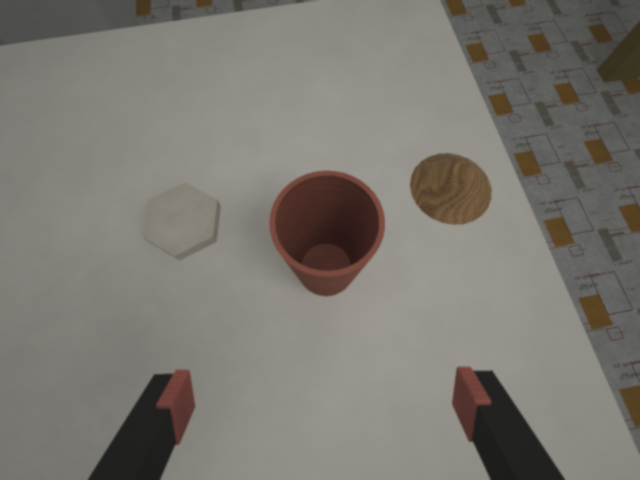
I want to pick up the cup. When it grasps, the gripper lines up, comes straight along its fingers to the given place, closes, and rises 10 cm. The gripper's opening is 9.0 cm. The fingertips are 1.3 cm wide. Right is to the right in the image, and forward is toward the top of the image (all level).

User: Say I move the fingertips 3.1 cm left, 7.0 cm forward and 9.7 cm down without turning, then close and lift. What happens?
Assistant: A finger hits the cup on the way in.

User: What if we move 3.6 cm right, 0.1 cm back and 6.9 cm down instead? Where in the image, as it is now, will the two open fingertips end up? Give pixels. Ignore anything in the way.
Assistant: [305, 388] and [479, 386]

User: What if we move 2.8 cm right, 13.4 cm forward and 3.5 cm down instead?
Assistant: [291, 131] and [451, 129]

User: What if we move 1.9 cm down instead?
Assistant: [209, 387] and [437, 384]

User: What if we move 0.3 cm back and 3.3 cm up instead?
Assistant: [150, 404] and [496, 401]

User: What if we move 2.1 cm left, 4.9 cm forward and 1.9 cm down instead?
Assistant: [173, 268] and [376, 265]

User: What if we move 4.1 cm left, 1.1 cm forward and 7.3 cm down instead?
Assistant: [164, 363] and [331, 361]

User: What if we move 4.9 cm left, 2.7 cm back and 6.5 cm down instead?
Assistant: [129, 444] and [314, 442]

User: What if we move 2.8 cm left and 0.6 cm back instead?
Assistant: [110, 408] and [374, 405]
